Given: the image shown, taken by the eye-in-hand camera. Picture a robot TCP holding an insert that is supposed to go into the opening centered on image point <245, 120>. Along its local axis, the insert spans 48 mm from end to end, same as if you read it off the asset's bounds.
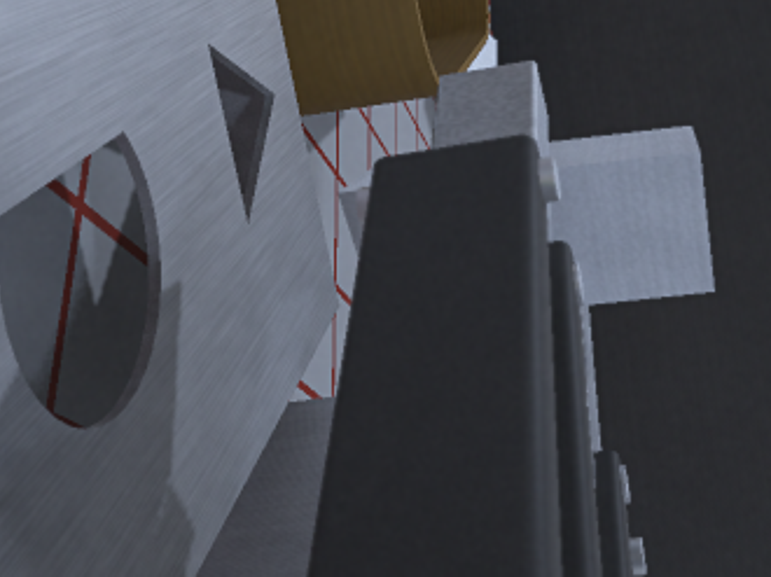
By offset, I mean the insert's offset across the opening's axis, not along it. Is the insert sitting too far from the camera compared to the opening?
No
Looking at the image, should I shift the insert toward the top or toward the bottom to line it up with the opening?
Shift it toward the top of the image.
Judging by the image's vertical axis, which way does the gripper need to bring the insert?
Up
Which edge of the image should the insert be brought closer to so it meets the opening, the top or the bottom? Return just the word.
top
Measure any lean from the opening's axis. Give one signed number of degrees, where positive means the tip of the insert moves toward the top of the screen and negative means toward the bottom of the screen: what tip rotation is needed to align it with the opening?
-2
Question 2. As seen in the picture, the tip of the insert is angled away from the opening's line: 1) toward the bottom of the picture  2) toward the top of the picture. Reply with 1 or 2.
2
